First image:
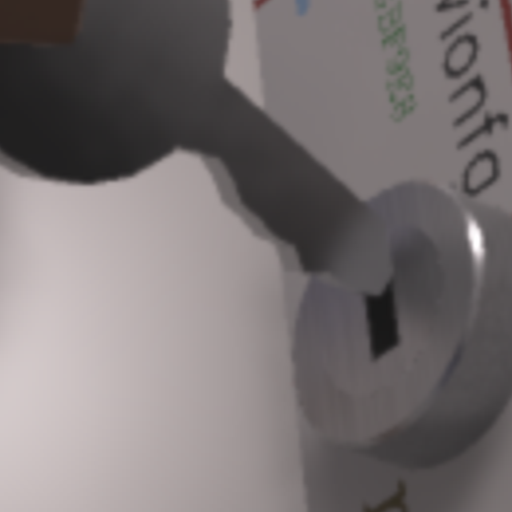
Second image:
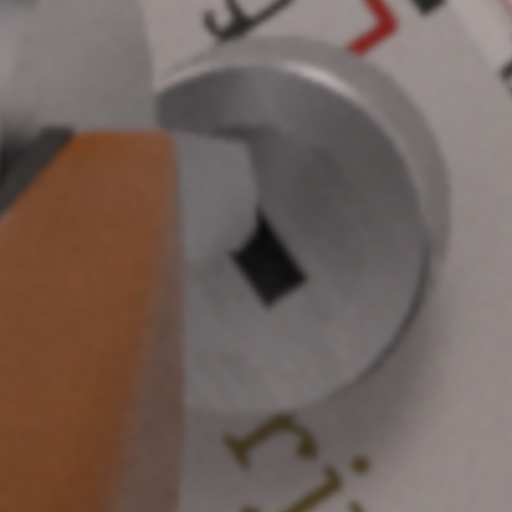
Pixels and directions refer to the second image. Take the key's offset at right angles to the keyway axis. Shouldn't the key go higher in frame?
No
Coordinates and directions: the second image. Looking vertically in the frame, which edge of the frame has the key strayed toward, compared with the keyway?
The top edge
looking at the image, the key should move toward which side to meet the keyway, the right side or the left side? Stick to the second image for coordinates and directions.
the right side
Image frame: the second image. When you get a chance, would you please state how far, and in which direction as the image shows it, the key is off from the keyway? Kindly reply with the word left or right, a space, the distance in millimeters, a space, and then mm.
left 1 mm
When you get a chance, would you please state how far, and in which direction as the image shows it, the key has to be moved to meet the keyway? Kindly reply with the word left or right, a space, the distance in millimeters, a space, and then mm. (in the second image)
right 1 mm
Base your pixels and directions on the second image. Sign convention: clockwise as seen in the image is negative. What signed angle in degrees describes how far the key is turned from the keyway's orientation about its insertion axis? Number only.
-34.7
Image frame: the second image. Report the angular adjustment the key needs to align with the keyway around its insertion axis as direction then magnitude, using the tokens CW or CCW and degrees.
CCW 34.7
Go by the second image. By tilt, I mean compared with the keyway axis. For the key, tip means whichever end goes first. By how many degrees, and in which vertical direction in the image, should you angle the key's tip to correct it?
16.7° up
